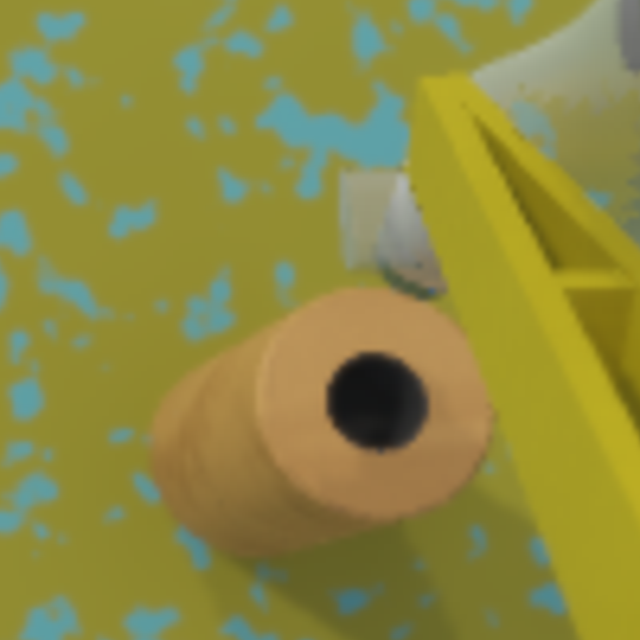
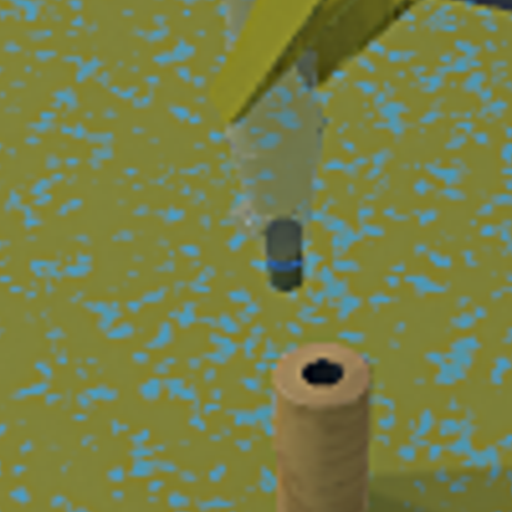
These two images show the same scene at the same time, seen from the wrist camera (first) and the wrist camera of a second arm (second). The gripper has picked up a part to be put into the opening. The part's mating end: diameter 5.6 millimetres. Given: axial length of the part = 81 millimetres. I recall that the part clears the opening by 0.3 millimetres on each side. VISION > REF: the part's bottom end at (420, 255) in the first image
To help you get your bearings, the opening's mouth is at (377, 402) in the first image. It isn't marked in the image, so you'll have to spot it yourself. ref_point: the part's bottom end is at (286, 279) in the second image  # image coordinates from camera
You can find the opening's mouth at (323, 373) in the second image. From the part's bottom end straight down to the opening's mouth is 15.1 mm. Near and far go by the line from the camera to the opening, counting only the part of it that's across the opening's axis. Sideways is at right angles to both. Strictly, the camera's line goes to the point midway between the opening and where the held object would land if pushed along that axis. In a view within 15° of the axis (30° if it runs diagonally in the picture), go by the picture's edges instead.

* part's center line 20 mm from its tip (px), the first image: (511, 200)
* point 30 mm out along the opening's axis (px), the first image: (545, 330)
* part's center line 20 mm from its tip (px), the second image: (279, 176)
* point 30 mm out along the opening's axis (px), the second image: (324, 217)
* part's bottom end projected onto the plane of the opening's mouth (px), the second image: (287, 354)
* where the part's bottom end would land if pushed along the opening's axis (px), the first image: (346, 297)
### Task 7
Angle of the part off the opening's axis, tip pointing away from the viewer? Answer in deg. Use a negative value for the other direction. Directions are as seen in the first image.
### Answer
5.2
